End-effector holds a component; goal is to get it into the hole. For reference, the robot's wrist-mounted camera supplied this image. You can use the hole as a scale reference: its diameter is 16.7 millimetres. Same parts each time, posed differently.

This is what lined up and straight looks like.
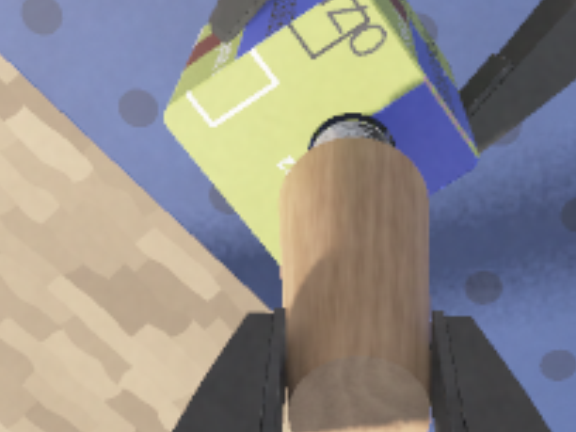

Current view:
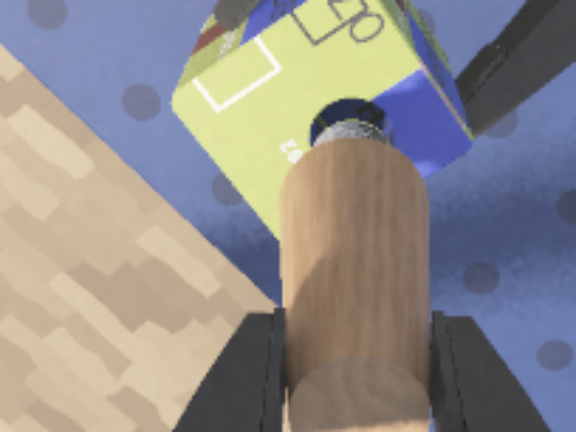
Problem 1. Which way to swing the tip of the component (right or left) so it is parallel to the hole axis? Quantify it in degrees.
0°

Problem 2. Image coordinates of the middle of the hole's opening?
(351, 137)

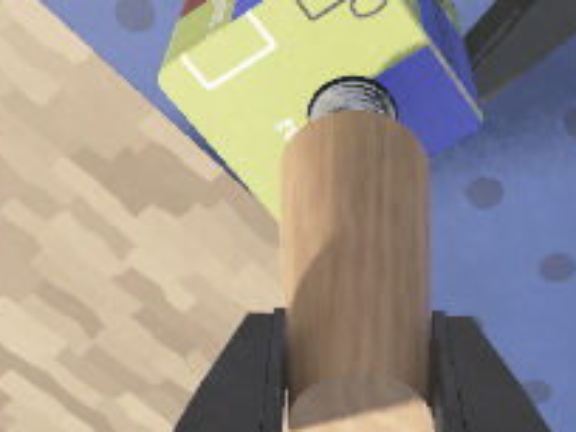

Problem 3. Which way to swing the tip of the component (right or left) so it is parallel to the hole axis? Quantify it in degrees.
0°

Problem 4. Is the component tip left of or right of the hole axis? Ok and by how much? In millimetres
0 mm

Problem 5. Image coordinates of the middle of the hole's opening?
(352, 116)

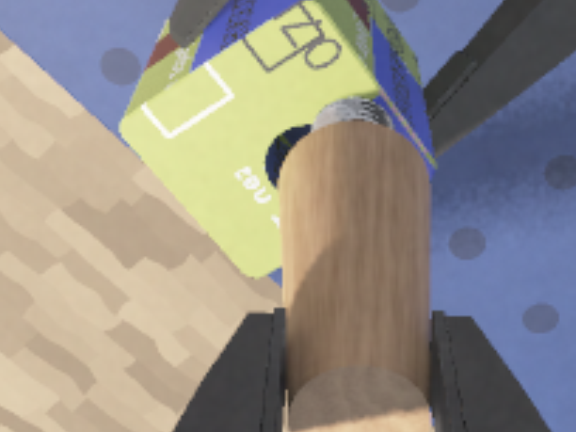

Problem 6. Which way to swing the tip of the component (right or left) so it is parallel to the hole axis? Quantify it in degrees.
0°

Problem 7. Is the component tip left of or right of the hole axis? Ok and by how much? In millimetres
8 mm right

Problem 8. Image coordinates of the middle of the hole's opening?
(309, 164)
